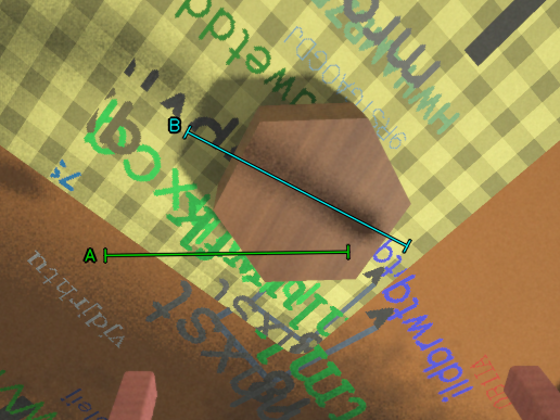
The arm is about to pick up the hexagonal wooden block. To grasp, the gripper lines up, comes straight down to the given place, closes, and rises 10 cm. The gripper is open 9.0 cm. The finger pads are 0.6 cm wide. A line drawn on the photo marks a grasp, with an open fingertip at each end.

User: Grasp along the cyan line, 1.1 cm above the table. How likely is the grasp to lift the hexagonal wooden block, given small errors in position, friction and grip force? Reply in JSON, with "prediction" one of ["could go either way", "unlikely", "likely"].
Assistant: {"prediction": "likely"}
